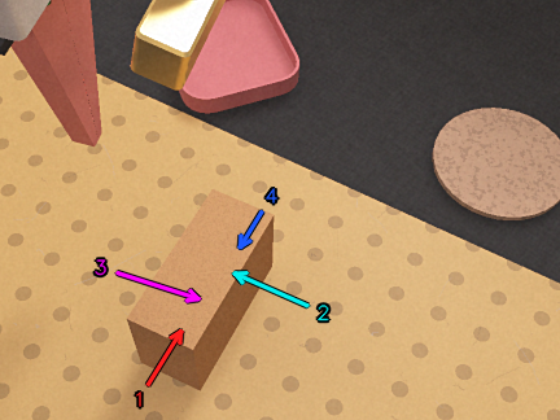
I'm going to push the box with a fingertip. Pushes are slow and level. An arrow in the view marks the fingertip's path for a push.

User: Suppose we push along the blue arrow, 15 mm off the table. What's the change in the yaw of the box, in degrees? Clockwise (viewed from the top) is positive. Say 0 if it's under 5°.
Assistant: 0
